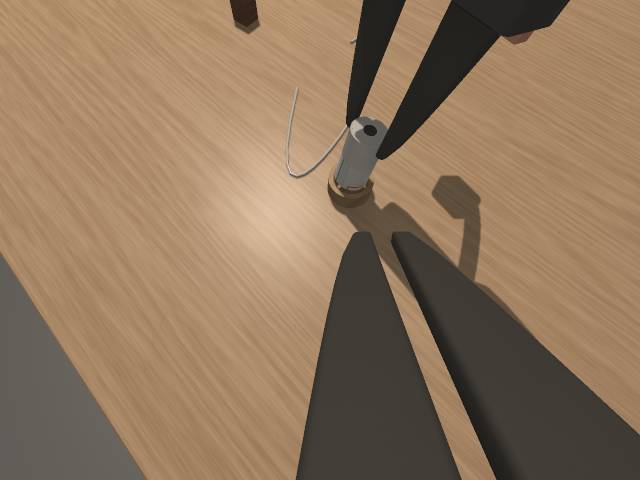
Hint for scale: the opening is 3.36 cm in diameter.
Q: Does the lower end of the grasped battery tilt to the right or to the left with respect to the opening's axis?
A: Left
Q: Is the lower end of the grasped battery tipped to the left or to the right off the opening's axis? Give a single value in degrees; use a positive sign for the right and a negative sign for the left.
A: -7
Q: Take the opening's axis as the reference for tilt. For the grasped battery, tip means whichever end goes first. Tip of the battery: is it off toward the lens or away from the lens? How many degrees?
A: Toward the lens, 5°
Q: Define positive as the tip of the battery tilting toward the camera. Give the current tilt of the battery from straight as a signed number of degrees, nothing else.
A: 5
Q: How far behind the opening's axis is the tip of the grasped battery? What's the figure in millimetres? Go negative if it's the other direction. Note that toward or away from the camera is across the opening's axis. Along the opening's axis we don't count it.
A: -1
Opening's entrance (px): [351, 178]
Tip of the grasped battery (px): [350, 176]
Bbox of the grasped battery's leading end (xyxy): [334, 163, 366, 190]
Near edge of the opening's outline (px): [348, 192]
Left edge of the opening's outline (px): [334, 175]
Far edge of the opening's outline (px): [354, 164]
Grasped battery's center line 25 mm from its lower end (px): [357, 160]
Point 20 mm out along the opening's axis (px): [353, 166]
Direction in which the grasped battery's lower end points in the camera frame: [-0.14, 0.44, 0.89]
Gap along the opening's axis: 4 mm
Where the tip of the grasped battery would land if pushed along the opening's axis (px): [350, 178]
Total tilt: 9°
